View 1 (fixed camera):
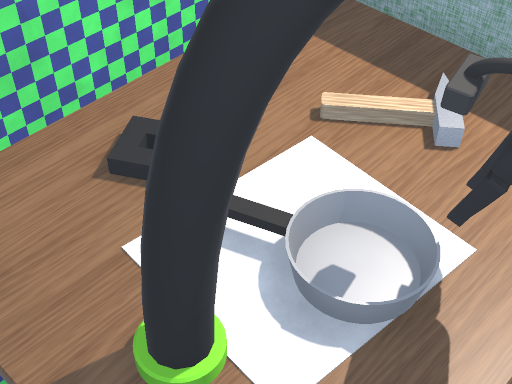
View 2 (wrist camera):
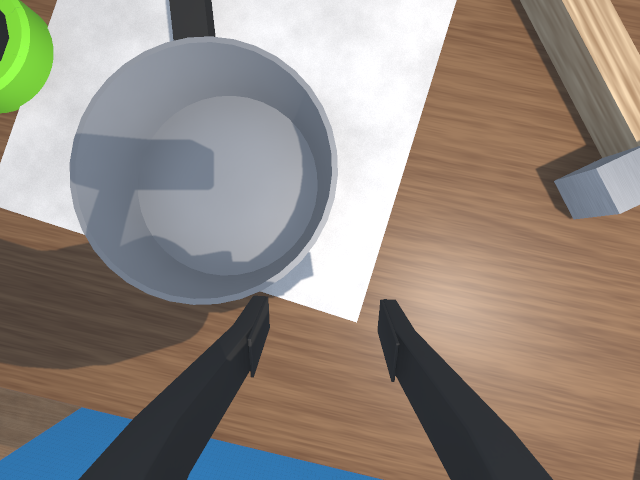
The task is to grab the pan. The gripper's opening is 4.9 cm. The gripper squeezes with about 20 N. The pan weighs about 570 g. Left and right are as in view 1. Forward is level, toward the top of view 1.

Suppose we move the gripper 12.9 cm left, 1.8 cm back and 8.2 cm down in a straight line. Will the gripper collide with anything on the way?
Yes
